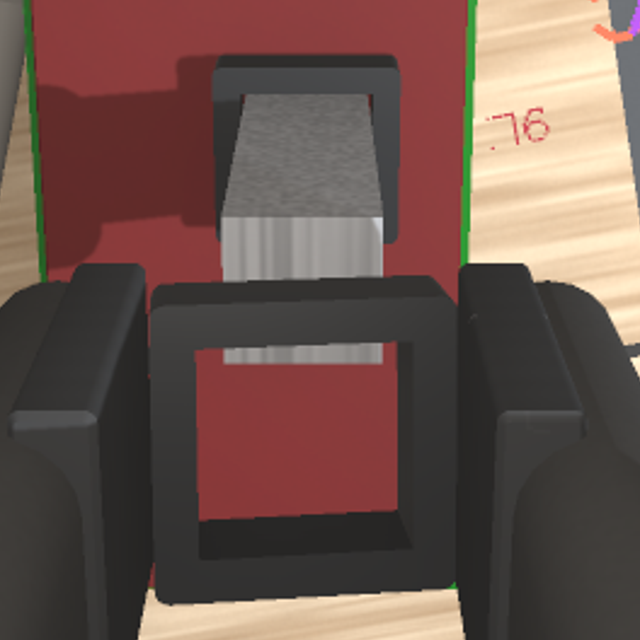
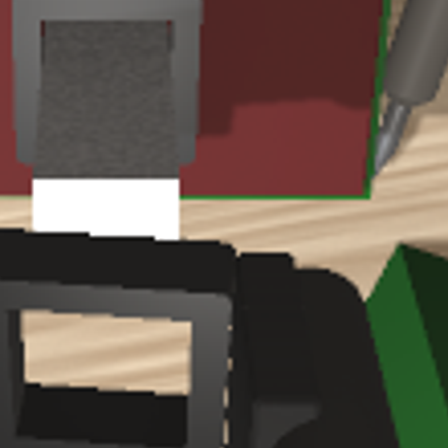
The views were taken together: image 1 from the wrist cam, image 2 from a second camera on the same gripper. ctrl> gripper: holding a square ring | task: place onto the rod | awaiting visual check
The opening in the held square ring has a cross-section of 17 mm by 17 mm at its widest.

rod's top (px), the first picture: (302, 291)
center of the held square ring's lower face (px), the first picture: (297, 418)
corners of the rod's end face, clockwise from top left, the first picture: (221, 217), (383, 217), (381, 363), (224, 363)
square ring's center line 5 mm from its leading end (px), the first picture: (302, 438)
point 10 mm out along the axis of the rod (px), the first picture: (301, 336)
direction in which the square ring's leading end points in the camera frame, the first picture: [-0.10, -0.09, 0.99]
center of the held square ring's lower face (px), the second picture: (107, 327)
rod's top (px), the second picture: (106, 243)
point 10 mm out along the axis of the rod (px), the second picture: (105, 291)
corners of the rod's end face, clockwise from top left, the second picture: (32, 179), (180, 179), (176, 305), (35, 304)
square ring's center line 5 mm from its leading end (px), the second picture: (102, 362)
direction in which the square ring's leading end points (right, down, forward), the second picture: [0.12, -0.69, 0.71]
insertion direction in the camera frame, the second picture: [0.01, -0.56, 0.83]
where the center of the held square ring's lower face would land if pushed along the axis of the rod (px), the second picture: (107, 224)
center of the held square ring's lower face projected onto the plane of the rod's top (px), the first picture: (300, 313)

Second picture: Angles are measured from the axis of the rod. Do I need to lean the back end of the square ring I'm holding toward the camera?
Yes.

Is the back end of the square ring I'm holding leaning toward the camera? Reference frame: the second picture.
No.

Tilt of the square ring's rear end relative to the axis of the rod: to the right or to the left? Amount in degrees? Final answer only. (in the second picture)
left, 6 deg

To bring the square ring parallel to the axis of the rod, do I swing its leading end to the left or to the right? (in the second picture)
left

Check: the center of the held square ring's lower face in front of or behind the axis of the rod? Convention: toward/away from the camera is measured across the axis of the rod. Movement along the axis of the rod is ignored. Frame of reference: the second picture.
in front
